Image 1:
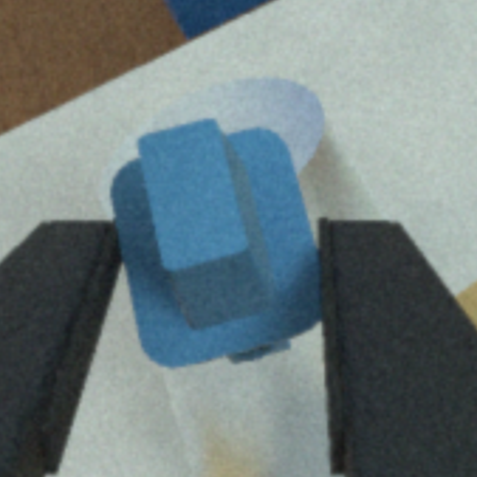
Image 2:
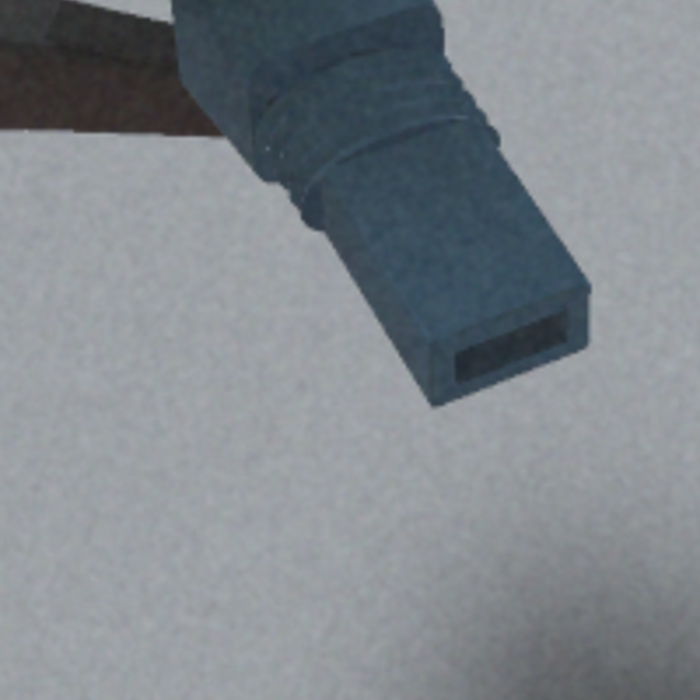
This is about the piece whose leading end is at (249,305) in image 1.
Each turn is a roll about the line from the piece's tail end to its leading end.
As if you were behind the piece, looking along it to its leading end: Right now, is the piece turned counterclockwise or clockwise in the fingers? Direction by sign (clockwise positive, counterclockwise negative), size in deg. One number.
-15
